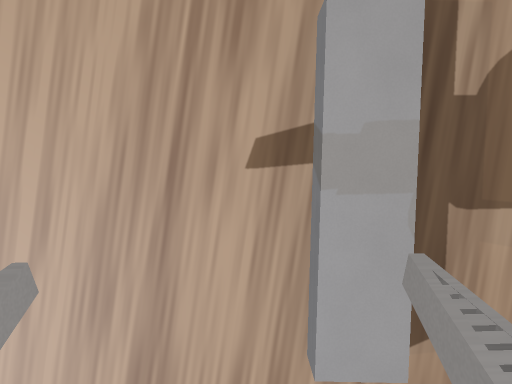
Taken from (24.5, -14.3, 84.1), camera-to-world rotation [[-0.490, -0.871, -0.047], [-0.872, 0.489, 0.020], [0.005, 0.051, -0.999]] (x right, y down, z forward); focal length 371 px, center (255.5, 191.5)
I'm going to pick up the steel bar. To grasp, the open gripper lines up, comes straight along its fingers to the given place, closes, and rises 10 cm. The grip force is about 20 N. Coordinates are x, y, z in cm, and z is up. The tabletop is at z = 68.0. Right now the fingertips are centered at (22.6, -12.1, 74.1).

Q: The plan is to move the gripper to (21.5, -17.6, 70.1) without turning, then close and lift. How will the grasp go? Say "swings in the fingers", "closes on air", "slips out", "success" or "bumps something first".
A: success

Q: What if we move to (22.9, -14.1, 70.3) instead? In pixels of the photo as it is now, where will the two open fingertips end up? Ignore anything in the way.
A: (135, 214) and (407, 208)
